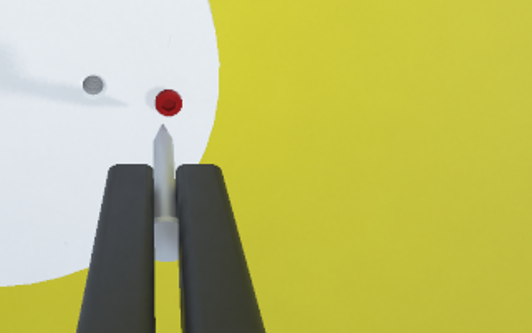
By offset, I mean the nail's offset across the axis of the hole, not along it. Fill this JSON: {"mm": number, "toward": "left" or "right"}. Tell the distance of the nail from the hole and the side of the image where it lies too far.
{"mm": 11.3, "toward": "right"}
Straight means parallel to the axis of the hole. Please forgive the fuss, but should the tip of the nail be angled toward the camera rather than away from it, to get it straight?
No
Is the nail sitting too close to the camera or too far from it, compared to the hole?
Too far
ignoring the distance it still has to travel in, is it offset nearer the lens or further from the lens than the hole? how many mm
further from the lens, 4.0 mm
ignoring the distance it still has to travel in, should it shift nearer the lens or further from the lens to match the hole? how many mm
nearer the lens, 4.0 mm
